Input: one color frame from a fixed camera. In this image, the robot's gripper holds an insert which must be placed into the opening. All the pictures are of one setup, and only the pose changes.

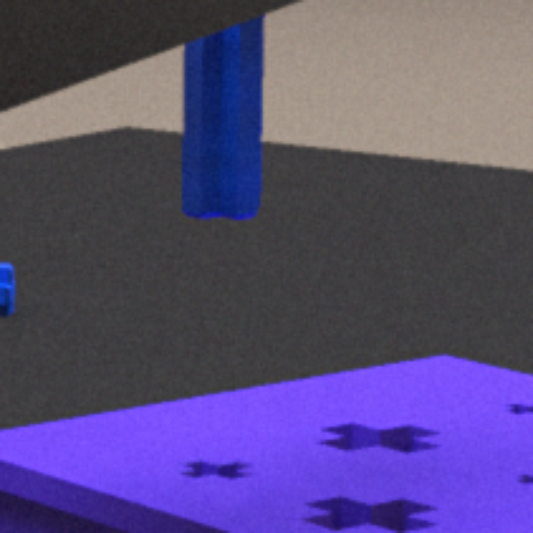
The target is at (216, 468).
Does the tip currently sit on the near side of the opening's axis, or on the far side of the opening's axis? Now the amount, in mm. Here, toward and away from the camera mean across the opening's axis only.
0.0 mm

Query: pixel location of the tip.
(221, 214)

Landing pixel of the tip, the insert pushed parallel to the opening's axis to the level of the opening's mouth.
(216, 468)

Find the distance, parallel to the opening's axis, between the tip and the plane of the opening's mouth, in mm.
27.2 mm

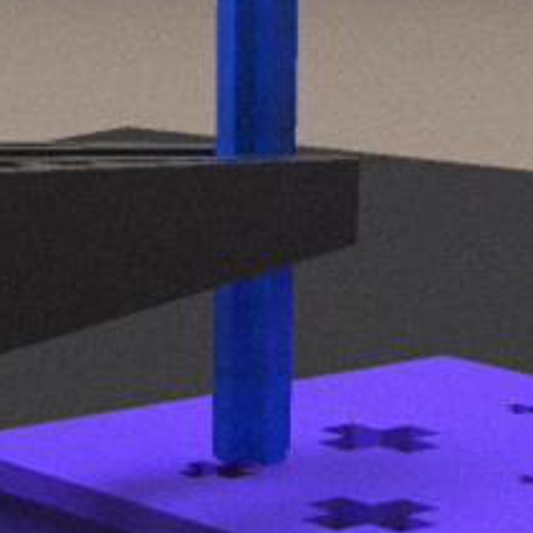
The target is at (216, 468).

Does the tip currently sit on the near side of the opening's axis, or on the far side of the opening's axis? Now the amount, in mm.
0.7 mm to the far side

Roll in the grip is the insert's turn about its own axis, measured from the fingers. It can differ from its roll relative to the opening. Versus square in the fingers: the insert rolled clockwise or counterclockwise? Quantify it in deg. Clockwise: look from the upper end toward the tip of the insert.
8° clockwise

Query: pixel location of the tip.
(251, 457)

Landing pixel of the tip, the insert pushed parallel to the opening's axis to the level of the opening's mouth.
(251, 467)

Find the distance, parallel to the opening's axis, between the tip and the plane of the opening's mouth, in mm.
1.2 mm

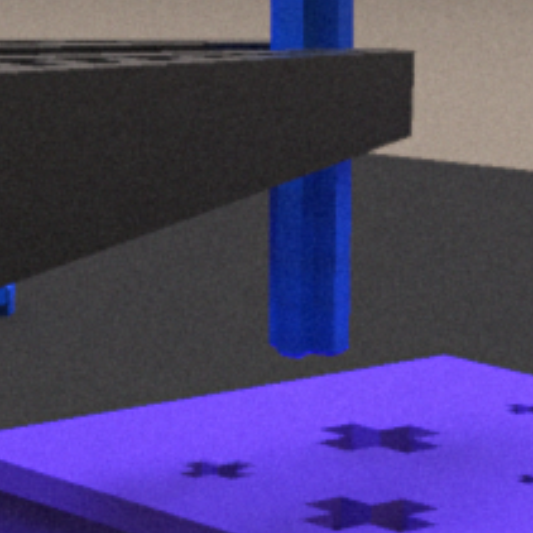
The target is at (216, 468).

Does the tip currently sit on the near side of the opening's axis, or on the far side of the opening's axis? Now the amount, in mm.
7.0 mm to the far side

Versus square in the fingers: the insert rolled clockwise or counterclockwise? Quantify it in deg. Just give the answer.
7° counterclockwise

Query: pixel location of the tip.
(308, 350)

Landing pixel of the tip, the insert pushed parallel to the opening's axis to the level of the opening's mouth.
(305, 455)

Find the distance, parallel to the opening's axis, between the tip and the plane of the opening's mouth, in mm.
11.6 mm

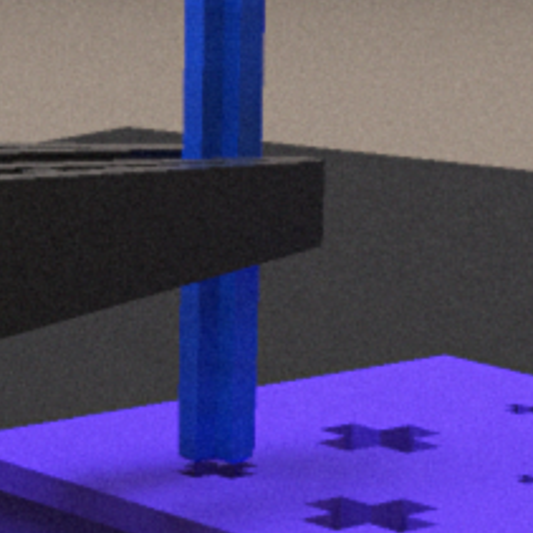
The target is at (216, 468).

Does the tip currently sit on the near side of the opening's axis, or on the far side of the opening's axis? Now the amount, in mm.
0.0 mm

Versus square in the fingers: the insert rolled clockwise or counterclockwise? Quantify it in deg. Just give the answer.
0°

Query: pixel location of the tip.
(216, 456)

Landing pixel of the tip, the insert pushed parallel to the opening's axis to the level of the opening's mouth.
(216, 468)

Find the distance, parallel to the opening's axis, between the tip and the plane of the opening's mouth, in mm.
1.4 mm

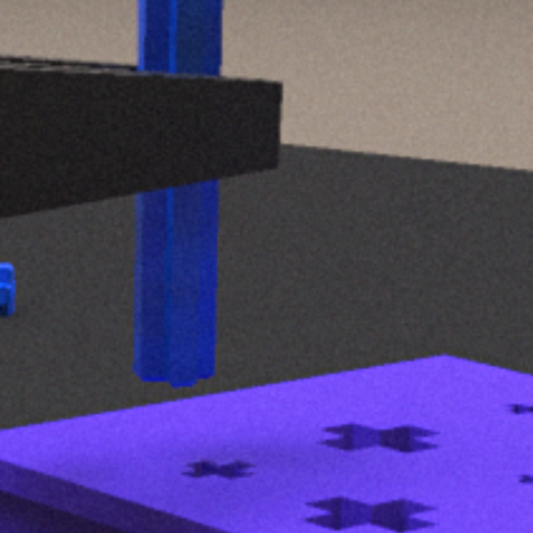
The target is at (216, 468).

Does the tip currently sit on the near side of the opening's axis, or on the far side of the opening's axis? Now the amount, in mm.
5.2 mm to the far side

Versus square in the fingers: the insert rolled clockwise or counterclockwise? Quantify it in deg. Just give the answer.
25° clockwise

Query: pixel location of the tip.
(173, 378)

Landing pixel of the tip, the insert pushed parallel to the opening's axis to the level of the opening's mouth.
(172, 456)

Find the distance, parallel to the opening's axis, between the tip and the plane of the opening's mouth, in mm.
8.7 mm

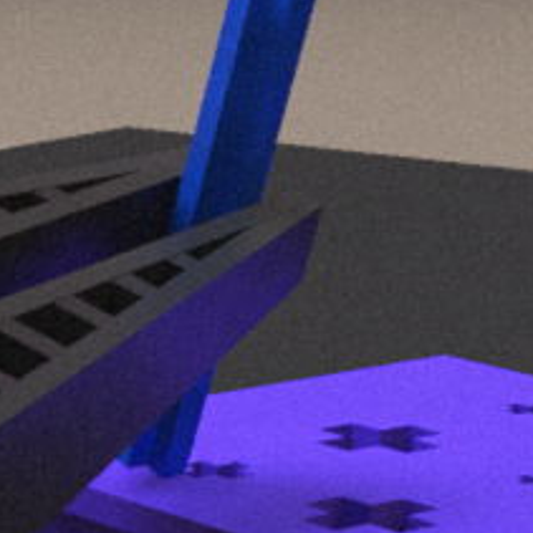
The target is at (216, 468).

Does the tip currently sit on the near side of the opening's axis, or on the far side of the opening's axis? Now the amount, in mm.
5.2 mm to the near side

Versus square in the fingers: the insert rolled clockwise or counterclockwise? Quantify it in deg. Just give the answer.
22° clockwise

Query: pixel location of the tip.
(149, 460)

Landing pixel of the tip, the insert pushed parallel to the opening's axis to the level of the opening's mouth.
(149, 479)

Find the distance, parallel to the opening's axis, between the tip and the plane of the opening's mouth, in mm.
2.1 mm

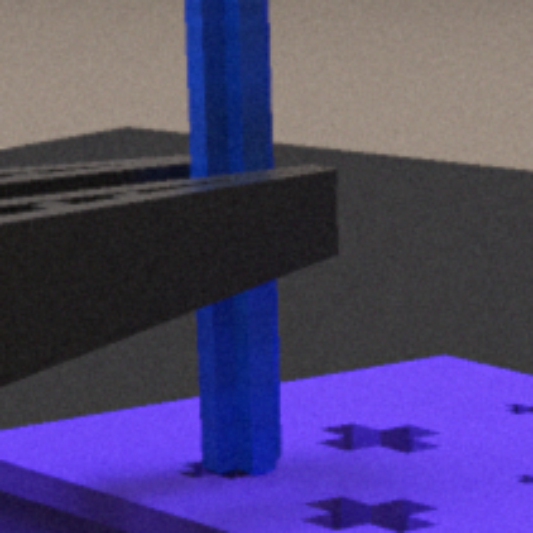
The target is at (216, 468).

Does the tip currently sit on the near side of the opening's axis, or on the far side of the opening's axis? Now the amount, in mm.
1.1 mm to the near side

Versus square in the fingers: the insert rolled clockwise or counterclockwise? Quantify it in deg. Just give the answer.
6° clockwise

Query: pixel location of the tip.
(242, 467)

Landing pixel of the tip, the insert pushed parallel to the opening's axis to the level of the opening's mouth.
(242, 471)

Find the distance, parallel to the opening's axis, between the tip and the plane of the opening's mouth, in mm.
0.5 mm

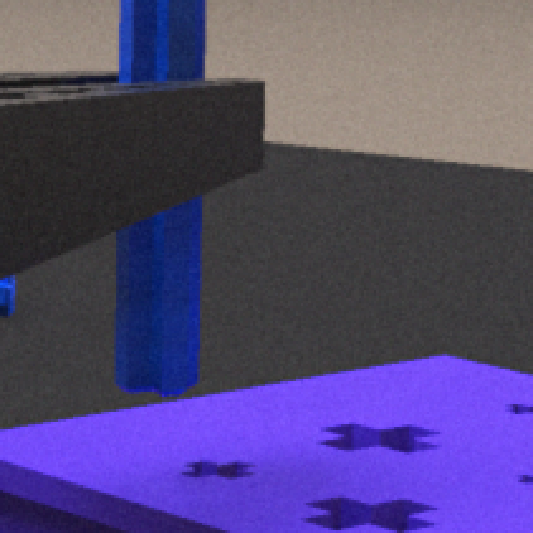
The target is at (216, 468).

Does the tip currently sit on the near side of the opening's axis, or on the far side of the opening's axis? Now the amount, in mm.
4.7 mm to the near side

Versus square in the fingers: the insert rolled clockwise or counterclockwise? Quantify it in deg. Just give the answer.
26° clockwise

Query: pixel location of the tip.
(156, 388)

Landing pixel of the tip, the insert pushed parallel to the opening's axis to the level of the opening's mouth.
(155, 478)

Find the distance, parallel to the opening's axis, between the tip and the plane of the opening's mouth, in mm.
9.7 mm
